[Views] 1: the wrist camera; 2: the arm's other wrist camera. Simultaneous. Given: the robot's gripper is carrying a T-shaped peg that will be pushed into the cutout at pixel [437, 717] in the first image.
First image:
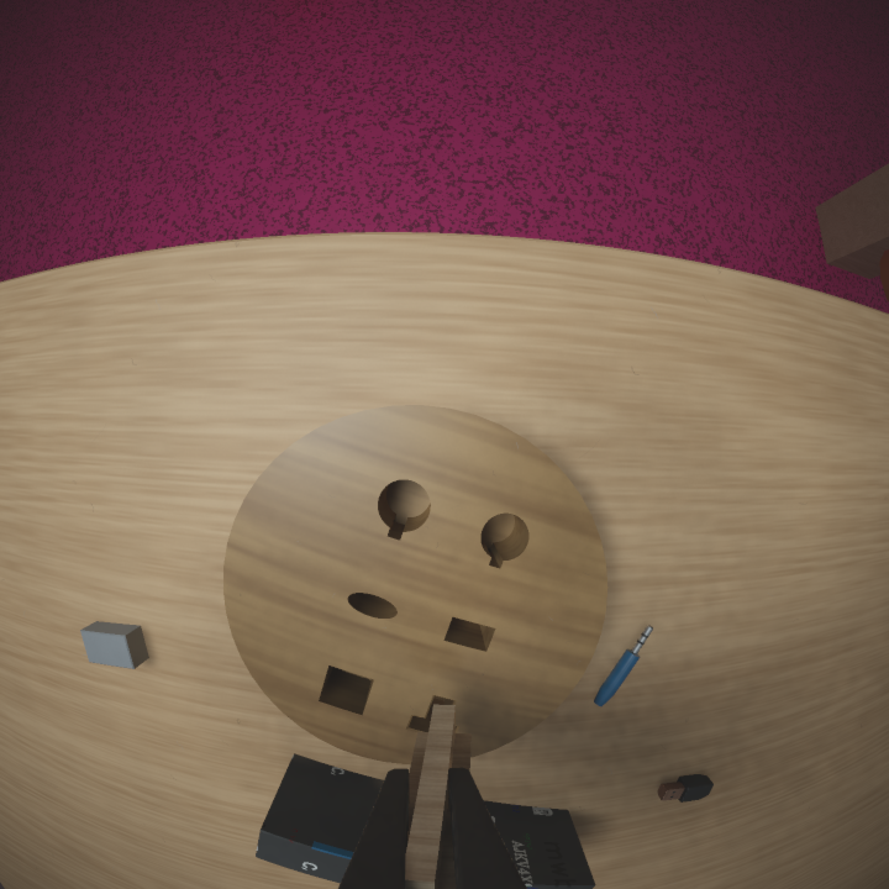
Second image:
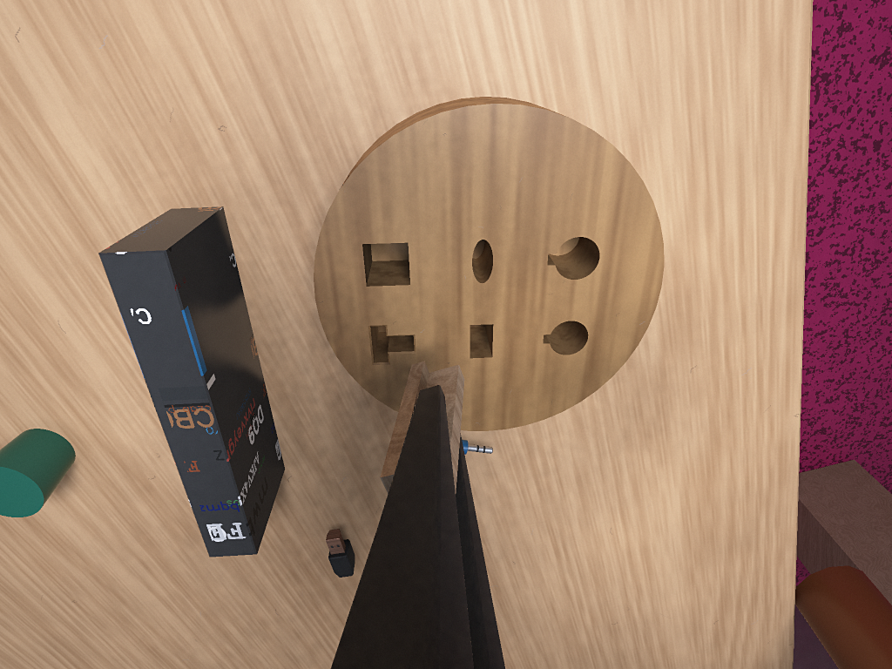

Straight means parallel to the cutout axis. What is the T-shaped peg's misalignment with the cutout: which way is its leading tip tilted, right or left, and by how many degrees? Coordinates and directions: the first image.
Right, 5.9 degrees

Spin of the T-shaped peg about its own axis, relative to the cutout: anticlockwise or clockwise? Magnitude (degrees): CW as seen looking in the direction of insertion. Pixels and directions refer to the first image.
18.4 degrees anticlockwise

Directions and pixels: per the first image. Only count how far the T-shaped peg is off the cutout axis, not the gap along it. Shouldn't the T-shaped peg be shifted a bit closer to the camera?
No

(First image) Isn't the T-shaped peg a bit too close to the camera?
Yes

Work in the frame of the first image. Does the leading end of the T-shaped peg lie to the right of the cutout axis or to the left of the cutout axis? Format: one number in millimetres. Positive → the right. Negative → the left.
2.3

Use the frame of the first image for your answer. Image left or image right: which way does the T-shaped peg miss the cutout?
Image right

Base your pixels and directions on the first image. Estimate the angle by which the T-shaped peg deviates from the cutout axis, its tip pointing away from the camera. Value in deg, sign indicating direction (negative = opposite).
-4.9
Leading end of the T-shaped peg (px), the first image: (444,725)
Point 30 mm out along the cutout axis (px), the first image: (437,768)
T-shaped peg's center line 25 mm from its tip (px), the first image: (436,786)
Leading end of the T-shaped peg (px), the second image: (440,377)
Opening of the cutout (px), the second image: (392,344)
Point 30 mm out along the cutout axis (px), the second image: (389,387)
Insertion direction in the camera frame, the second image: [-0.04, -0.47, 0.88]
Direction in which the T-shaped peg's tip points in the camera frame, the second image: [0.07, -0.41, 0.91]
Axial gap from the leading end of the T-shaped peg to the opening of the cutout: 31.4 mm
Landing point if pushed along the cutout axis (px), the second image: (437,334)
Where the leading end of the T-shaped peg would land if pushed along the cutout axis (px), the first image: (442,674)
